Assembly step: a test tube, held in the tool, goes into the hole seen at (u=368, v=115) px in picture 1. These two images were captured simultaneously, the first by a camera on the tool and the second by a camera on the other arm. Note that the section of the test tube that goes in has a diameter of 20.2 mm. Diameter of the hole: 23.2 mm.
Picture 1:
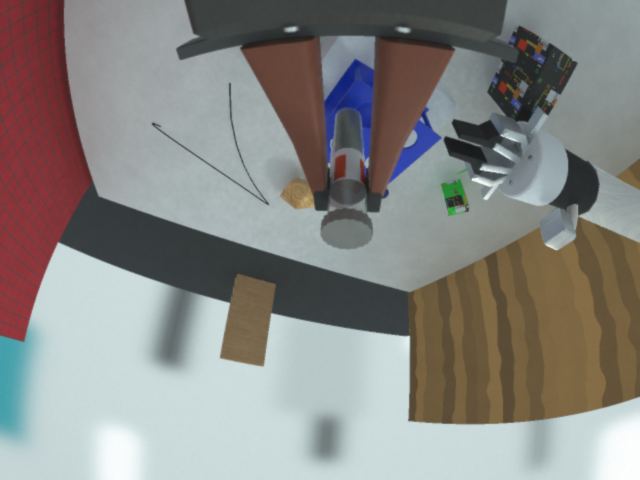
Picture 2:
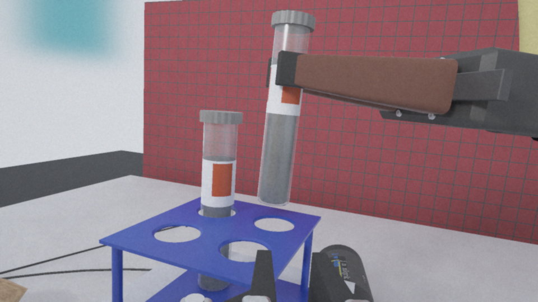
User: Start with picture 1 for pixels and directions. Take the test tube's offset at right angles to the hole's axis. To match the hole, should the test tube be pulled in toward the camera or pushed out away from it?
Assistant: Pushed out
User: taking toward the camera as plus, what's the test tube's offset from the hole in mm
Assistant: +3.1 mm
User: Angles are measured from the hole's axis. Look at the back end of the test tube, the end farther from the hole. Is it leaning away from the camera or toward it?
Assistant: Toward it
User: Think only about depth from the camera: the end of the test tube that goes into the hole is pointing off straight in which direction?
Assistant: Away from the camera
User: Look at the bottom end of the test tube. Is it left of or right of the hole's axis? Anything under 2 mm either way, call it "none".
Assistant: Left
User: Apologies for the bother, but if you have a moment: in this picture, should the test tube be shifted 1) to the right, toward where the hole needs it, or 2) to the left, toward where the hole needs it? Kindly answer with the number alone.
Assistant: 1
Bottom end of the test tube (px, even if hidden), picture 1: (348, 117)
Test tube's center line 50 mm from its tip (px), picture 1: (348, 156)
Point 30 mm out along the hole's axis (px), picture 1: (371, 136)
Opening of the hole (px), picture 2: (274, 222)
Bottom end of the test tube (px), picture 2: (272, 201)
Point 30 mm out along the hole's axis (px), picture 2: (278, 172)
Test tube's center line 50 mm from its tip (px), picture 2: (281, 122)
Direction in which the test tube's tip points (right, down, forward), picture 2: [-0.11, 0.98, 0.14]
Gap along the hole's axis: 7.5 mm
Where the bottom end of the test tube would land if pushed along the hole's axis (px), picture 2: (272, 213)
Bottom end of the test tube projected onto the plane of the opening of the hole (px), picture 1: (348, 113)
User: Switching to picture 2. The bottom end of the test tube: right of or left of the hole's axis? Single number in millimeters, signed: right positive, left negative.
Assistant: -1.9
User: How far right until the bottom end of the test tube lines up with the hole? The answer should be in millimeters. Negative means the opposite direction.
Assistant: +1.9
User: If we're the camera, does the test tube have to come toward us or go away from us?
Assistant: toward us
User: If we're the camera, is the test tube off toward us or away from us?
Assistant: away from us
